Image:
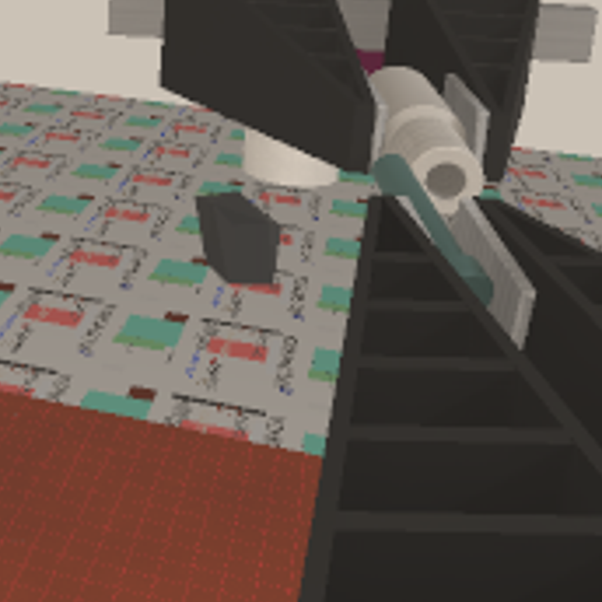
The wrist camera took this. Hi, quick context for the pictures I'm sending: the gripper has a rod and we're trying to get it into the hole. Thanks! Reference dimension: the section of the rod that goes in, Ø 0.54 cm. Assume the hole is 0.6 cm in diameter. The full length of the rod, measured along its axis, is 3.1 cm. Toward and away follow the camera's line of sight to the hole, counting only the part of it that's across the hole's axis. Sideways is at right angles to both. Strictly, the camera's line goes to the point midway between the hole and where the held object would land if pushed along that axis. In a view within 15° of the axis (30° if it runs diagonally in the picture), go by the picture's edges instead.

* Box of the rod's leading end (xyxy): [371, 153, 407, 184]
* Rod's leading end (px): [389, 169]
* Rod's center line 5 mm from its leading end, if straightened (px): [396, 182]
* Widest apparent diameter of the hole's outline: 40 px
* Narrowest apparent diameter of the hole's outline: 36 px
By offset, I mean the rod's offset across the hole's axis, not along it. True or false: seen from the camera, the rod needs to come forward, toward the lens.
False
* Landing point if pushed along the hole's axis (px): [381, 155]
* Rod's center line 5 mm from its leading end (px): [400, 187]
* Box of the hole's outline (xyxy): [426, 163, 466, 200]
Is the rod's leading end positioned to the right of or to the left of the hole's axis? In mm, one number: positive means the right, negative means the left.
-6.1
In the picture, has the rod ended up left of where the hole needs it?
Yes
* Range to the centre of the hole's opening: 19.1 cm
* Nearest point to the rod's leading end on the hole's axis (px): [456, 197]
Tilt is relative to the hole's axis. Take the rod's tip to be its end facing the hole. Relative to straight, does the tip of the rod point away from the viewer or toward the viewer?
toward
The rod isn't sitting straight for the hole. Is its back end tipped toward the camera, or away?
Away
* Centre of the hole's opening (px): [446, 182]
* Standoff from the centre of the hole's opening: 5.8 mm
